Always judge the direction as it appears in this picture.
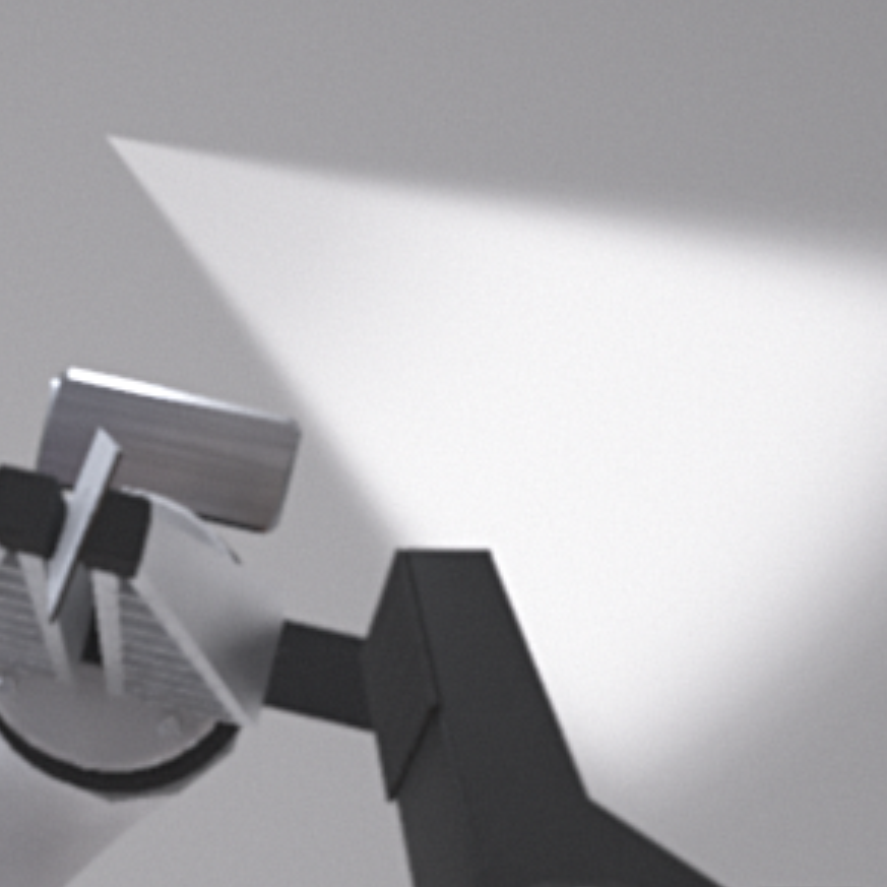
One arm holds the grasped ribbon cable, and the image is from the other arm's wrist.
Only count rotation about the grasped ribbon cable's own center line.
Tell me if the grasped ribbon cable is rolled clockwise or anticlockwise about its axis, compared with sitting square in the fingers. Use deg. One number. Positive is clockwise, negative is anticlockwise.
10
